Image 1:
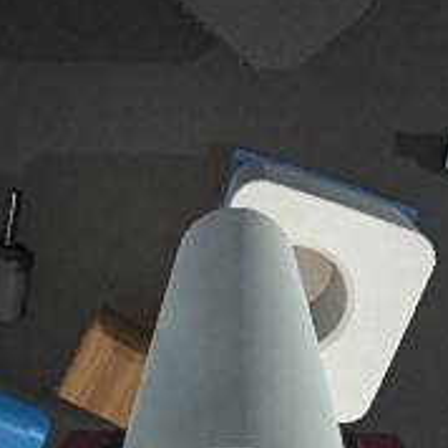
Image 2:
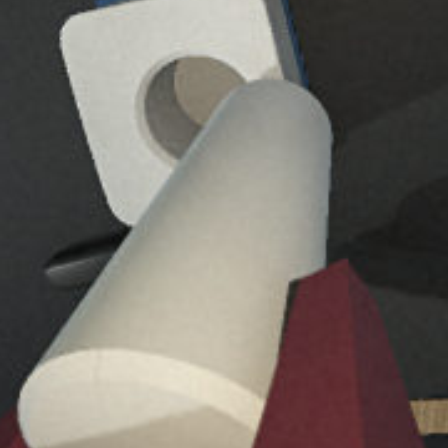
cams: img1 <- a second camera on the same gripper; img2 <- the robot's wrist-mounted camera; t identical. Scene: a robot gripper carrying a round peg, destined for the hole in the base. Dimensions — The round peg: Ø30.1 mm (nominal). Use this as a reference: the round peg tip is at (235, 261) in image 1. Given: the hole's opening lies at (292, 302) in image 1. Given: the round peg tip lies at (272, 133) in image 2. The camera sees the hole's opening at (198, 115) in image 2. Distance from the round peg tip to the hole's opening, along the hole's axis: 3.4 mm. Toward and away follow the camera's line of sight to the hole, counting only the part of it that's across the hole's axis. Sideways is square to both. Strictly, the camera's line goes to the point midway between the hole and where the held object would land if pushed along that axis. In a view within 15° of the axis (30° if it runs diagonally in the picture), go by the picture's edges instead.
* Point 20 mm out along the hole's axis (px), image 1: (298, 331)
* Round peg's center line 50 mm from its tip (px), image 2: (242, 220)
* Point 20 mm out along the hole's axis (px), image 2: (179, 139)
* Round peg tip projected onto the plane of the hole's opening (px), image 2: (273, 129)
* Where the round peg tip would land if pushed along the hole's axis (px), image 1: (235, 257)
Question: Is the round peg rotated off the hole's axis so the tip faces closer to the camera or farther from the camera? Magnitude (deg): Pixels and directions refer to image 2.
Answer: 0°
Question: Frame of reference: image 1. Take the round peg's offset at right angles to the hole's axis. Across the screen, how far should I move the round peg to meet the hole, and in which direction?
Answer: 13.6 mm to the right
